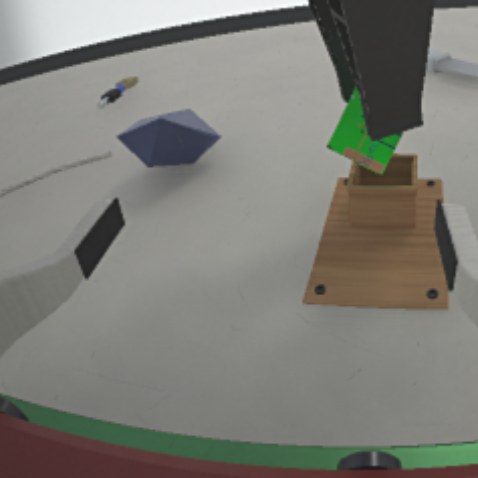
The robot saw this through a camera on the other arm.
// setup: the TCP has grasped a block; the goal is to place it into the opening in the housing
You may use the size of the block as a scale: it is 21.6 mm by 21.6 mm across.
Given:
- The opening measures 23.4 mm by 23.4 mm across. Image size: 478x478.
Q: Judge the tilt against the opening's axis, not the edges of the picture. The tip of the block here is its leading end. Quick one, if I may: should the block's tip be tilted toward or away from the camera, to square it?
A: Away
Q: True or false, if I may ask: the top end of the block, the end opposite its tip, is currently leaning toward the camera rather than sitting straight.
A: False
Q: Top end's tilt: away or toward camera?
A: away
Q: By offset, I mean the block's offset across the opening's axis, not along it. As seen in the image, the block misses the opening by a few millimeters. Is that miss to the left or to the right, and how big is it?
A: To the left, 10.1 mm
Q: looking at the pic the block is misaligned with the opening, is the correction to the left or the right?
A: to the right
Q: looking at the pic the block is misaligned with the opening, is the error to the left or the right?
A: to the left
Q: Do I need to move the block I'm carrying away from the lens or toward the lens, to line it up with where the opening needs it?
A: I need to move it away from the lens.
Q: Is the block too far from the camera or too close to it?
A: Too close to the camera, by 11.0 mm.
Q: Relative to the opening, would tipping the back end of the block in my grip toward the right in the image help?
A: No
